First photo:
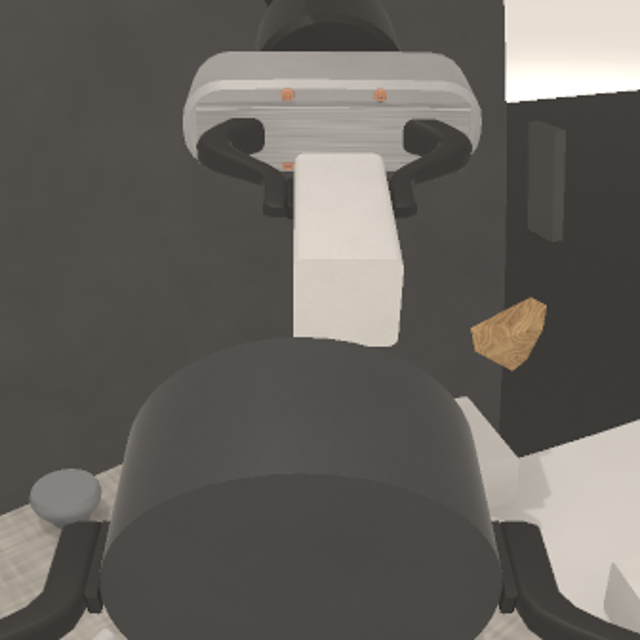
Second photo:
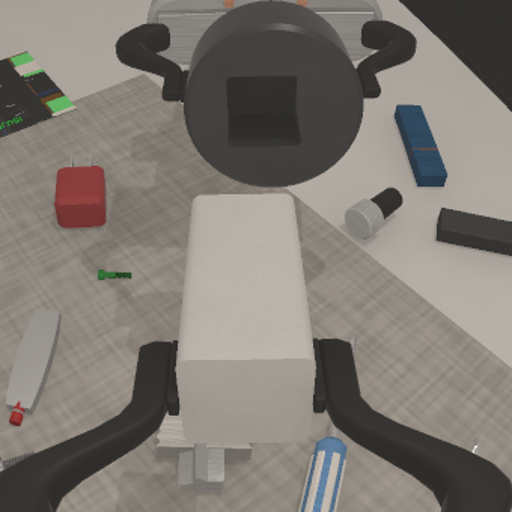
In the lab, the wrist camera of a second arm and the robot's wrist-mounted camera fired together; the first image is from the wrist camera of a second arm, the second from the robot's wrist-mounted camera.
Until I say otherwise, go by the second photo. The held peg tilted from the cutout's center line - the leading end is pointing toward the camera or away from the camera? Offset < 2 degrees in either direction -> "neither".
neither
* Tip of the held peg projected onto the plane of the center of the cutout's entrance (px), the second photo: [241, 132]
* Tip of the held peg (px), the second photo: [243, 235]
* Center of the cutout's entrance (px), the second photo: [264, 112]
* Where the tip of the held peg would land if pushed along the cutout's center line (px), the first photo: [361, 494]
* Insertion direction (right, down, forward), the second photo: [0.00, -0.45, 0.89]
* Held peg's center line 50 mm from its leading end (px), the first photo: [339, 211]
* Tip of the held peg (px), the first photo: [347, 304]
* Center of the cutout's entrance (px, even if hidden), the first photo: [320, 466]
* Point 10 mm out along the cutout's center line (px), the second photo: [265, 124]
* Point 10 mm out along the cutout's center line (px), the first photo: [319, 431]
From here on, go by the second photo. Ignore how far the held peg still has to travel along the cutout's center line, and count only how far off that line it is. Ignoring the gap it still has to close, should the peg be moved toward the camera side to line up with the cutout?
Yes
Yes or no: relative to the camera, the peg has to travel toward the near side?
Yes
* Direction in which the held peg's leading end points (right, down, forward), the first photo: [0.00, 0.52, -0.85]
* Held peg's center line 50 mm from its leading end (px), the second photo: [245, 363]
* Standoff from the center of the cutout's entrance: 65.7 mm
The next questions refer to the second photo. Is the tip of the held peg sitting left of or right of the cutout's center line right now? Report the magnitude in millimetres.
Left, 8.7 mm
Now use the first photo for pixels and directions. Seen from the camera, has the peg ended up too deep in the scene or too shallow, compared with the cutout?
Too deep
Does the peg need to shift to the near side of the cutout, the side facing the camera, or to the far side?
near
